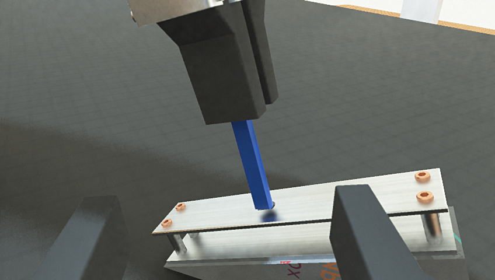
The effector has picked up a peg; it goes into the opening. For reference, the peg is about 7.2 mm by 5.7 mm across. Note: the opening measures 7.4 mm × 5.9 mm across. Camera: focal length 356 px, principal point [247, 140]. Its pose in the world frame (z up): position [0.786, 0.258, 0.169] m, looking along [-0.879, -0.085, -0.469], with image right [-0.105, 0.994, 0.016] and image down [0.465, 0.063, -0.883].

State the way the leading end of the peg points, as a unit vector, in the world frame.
[0.10, 0.27, -0.96]
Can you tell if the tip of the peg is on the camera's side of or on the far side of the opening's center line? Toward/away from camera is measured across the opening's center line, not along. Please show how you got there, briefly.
Leading end at [264, 206], opening at [266, 206]
Gap along the axis ≈ 2.0 mm
Pushed straight in, it lands at [265, 210]
Its miss has a component of 3.8 px towards the camera
Scale that way ≈ 1.28 px/mm
Offset = 3.8 / 1.28 = 3.0 mm
Answer: camera's side
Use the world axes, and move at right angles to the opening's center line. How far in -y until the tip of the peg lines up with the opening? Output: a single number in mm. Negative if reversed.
0.0
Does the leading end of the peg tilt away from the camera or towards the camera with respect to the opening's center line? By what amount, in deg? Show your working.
If it were straight, the peg would be seen about 61° from end-on
It's seen about 59° from end-on
Its back end leans 61 - 59 = 2° towards the camera, so its leading end points away from the camera
Answer: away, 2 deg
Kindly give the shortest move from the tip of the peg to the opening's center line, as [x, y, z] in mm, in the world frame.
[-3.1, 0.0, -0.3]
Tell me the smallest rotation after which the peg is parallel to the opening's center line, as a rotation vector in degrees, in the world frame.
[7, 0, 1]
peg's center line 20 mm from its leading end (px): [251, 160]
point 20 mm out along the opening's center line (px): [248, 162]
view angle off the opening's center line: 61 deg
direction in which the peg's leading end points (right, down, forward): [0.24, 0.91, 0.34]
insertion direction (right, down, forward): [0.35, 0.88, 0.31]
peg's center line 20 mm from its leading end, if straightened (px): [245, 162]
